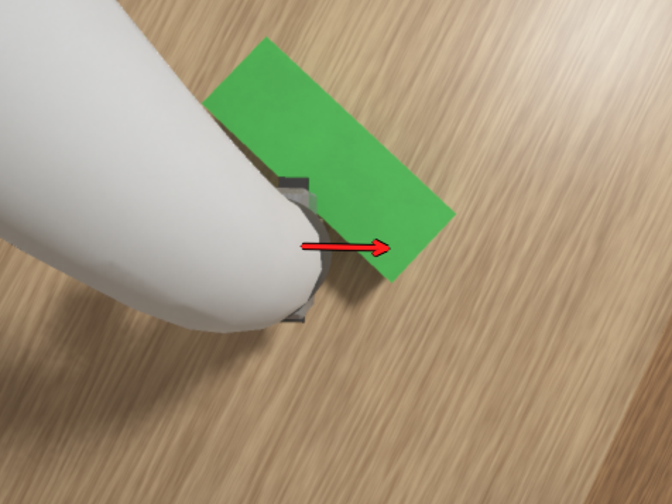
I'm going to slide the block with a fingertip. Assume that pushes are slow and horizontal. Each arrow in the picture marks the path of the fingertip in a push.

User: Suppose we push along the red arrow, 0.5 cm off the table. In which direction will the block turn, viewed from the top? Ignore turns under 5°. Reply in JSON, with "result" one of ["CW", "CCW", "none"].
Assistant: {"result": "CCW"}
